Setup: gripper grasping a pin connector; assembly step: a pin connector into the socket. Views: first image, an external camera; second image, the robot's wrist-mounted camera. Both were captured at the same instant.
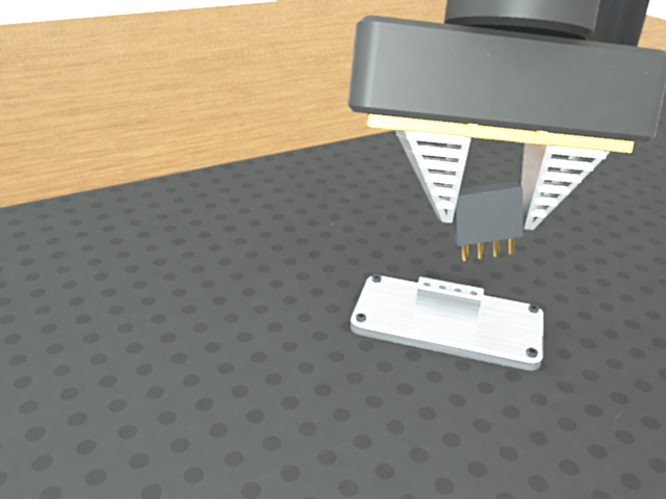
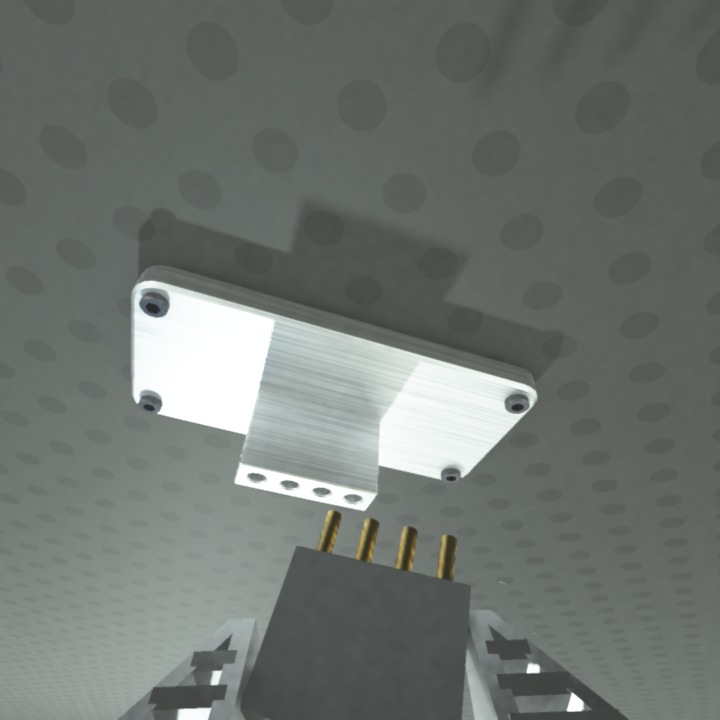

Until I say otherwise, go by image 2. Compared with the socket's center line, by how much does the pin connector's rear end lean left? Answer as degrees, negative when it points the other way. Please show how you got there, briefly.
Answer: Leading end at [390, 526]
30 mm back along its center line: [356, 688]
If it were straight, that would be at [387, 698]
The difference has a component of 32.0 px left
At about 6.07 px/mm, that's 32.0 / 6.07 = 5.3 mm
Its rear end leans asin(5.3 / 30) = 10° that way, so its leading end points right
So: 10
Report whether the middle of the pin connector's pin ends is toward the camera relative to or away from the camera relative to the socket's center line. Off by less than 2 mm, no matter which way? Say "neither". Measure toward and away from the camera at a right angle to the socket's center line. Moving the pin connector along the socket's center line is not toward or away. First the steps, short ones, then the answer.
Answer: Image 2: leading end at [390, 526], socket at [305, 489]
Image 1: leading end at [488, 256], socket at [450, 287]
Let g be the gap along the axis, d the offset away from image 2's camera, and s the offset to the right in image 2
s ≈ 19.6 mm
In image 2 it looks 5.2 mm out along the axis: 0.88 g + 0.47 d - 0.04 s = 5.2
In image 1 it looks 19.5 mm out along the axis: 0.82 g - 0.56 d + 0.13 s = 19.5
Solving: g = 12.9 mm, d = -11.4 mm
So: toward
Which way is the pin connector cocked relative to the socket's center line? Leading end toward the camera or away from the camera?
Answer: away
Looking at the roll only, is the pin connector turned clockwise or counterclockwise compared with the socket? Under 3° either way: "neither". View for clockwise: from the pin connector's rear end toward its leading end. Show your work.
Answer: Across its leading end, its midline runs from [328, 513] to [456, 540]
Matched to the socket, that would run from [331, 502] to [449, 550]
So it's rolled about 19° counterclockwise
So: counterclockwise
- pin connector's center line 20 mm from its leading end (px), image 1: [487, 221]
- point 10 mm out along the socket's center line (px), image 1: [453, 271]
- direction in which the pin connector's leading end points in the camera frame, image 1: [0.14, 0.88, 0.46]
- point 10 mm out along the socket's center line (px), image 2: [299, 528]
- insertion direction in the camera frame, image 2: [0.06, -0.73, 0.68]
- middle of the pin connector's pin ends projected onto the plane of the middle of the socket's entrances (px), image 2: [392, 471]
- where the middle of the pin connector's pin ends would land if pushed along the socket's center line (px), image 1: [484, 276]
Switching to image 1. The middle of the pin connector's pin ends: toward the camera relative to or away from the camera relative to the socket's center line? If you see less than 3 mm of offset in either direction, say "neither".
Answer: away
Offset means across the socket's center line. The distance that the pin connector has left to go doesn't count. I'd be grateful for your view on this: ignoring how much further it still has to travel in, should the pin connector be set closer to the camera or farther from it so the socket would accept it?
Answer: closer
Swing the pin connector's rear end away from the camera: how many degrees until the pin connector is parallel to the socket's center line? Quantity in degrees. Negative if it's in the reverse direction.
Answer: -2
